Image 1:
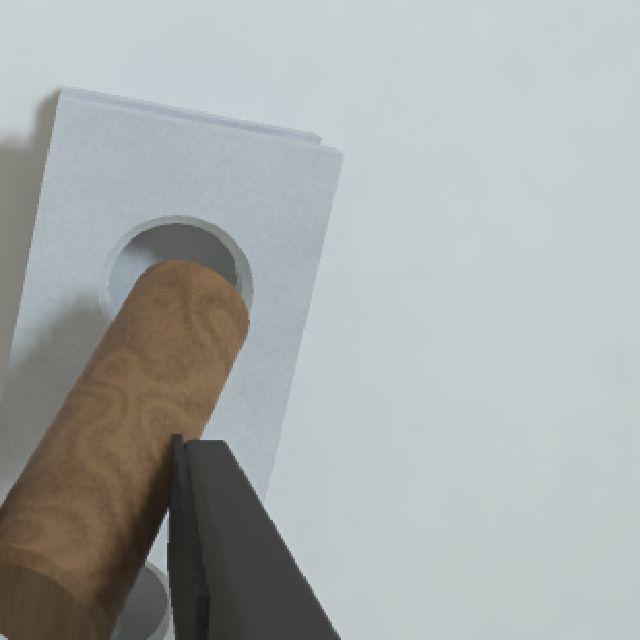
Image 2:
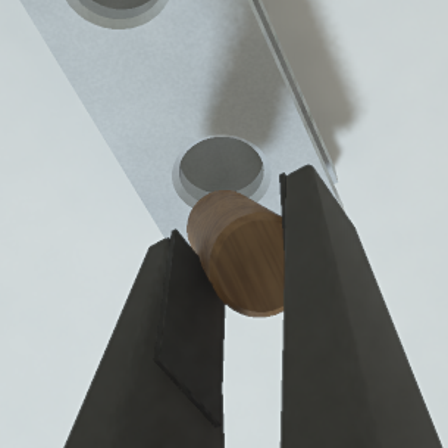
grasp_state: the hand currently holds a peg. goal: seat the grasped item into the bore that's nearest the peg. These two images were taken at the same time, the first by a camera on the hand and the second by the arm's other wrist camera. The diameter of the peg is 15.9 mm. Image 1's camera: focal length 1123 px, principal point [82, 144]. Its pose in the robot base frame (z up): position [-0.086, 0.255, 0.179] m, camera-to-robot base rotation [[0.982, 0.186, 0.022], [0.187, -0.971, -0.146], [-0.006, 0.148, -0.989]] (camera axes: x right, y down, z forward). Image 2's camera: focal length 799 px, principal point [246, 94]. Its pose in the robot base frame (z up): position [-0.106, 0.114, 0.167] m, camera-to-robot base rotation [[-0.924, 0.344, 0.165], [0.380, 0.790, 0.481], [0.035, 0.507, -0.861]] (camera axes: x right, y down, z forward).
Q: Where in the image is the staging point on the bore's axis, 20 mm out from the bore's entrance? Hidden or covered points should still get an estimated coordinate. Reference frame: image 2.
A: [222, 235]

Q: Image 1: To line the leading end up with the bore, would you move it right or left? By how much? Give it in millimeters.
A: Left, 1.7 mm

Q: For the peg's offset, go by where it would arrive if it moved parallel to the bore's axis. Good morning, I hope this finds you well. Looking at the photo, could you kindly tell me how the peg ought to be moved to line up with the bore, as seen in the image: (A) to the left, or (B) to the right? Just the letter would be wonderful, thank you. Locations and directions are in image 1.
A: A

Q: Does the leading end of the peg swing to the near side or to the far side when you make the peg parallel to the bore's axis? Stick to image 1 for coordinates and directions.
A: Far side

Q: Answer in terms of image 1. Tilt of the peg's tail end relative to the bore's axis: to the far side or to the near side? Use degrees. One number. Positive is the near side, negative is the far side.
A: -17

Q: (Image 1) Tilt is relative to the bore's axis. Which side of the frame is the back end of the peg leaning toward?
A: Left

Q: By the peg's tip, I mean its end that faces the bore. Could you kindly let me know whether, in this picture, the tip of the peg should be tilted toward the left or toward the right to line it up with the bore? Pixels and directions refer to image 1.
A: The tip should be tilted toward the left.

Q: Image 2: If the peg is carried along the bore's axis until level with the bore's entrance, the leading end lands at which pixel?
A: [223, 185]

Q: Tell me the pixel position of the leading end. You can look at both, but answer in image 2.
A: [223, 227]

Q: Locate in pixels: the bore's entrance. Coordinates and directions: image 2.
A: [221, 176]

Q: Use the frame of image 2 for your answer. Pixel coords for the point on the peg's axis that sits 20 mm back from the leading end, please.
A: [236, 240]

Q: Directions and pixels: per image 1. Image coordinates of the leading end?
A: [193, 305]

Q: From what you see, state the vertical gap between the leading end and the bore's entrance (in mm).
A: 14.6 mm

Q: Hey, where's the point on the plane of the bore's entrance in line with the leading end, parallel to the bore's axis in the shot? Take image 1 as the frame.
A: [183, 275]

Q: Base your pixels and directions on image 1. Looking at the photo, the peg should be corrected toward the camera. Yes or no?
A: No

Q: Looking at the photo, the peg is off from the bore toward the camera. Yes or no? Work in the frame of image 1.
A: Yes

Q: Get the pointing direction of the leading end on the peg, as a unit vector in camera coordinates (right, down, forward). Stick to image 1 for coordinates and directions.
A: [0.40, -0.51, 0.76]

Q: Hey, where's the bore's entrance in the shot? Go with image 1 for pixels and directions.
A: [175, 291]

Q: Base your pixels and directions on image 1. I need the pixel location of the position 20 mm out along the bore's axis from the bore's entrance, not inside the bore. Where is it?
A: [187, 334]
